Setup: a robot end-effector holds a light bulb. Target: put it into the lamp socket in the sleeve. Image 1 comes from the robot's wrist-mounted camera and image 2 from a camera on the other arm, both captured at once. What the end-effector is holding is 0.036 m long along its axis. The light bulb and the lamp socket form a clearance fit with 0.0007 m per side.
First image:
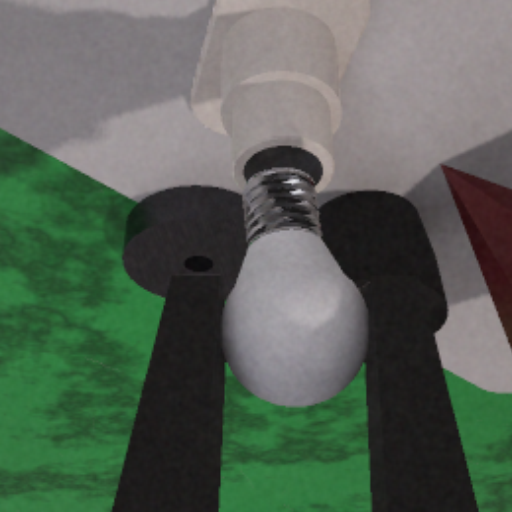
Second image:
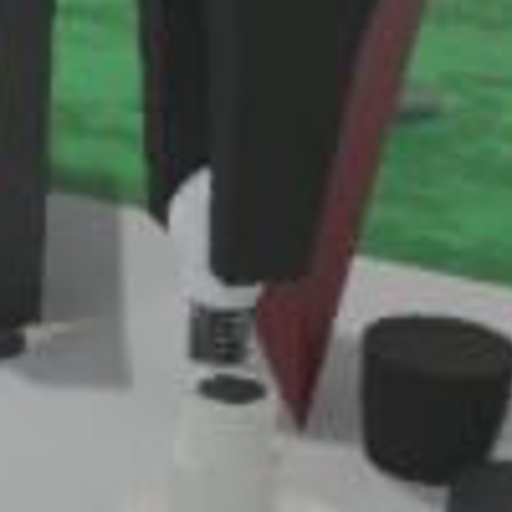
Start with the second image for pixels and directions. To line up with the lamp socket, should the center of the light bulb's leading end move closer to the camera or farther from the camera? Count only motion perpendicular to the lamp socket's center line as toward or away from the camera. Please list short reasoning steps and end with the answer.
The second image: leading end at (216, 359), lamp socket at (231, 389)
The first image: leading end at (278, 188), lamp socket at (283, 172)
Let g be the gap along the axis, d the offset away from the second image's camera, and s the offset to the right in the second image
s ≈ -3.4 mm
In the second image it looks 5.1 mm out along the axis: 0.91 g + 0.41 d = 5.1
In the first image it looks -0.8 mm across the axis (right is positive): 0.89 d - 0.46 s = -0.8
Solving: g = 6.8 mm, d = -2.7 mm
Answer: farther
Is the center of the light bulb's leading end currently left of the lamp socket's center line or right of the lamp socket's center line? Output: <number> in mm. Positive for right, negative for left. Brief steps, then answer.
Leading end at (216, 359), lamp socket at (231, 389)
Gap along the axis ≈ 6.8 mm
Pushed straight in, it lands at (213, 393)
Its miss has a component of 18.3 px left
Scale that way ≈ 5.33 px/mm
Offset = 18.3 / 5.33 = 3.4 mm
Answer: -3.4
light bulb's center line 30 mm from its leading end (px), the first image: (298, 358)
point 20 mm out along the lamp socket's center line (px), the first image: (286, 271)
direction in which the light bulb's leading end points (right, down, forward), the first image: [-0.11, -0.85, 0.52]
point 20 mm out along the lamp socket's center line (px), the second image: (240, 289)
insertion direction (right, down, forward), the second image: [-0.09, 0.89, 0.44]
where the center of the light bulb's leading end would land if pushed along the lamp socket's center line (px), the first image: (277, 155)
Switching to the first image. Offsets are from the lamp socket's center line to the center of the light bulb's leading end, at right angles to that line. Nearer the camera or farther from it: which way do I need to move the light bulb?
Farther from it.
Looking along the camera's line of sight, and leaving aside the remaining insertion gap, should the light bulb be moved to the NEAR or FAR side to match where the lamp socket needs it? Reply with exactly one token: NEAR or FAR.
FAR
